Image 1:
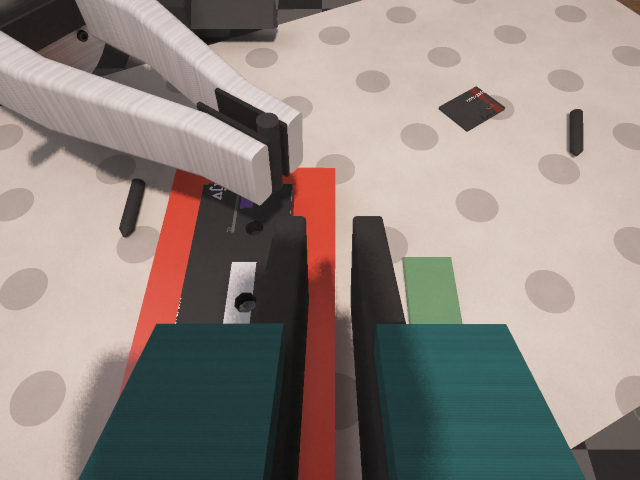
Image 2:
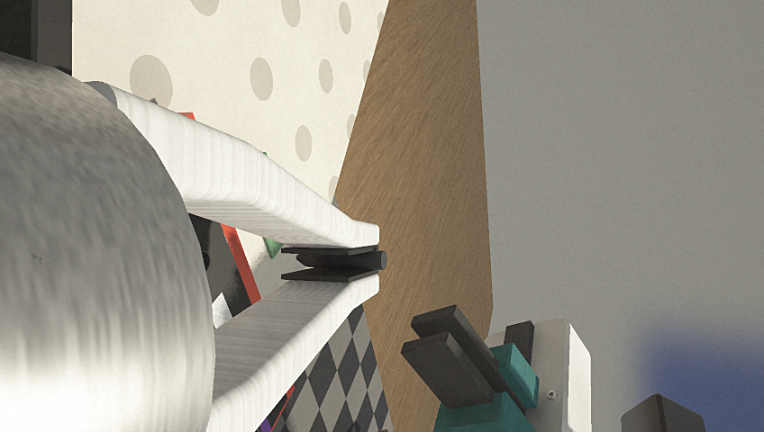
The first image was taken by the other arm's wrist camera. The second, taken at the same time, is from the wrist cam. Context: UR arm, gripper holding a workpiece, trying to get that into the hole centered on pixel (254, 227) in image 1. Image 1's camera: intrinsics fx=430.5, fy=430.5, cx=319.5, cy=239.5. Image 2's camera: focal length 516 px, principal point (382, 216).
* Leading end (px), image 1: (274, 191)
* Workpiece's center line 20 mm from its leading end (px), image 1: (270, 153)
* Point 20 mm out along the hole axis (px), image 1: (247, 200)
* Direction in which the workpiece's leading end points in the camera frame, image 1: [-0.03, 0.54, 0.84]
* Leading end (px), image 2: (296, 257)
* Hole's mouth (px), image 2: (203, 261)
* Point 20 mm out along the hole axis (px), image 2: (249, 265)
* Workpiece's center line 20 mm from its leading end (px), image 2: (346, 259)
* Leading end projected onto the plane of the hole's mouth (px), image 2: (225, 252)
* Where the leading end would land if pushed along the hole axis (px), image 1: (282, 237)
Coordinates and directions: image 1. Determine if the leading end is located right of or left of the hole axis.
Right
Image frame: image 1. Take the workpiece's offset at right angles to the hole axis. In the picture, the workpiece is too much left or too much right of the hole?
Too much right
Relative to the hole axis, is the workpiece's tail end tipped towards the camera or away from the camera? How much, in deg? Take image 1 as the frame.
0 degrees
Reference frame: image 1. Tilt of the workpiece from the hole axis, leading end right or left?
Left
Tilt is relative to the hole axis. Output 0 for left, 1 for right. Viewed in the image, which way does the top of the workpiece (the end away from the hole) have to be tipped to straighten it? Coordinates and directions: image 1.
0
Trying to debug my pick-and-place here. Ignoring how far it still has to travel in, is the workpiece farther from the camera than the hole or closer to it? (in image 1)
Closer
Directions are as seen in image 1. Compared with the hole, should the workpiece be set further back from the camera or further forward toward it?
Further back
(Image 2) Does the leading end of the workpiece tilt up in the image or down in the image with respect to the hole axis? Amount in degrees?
2 degrees down
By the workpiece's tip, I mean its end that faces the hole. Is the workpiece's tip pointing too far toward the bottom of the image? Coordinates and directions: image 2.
Yes
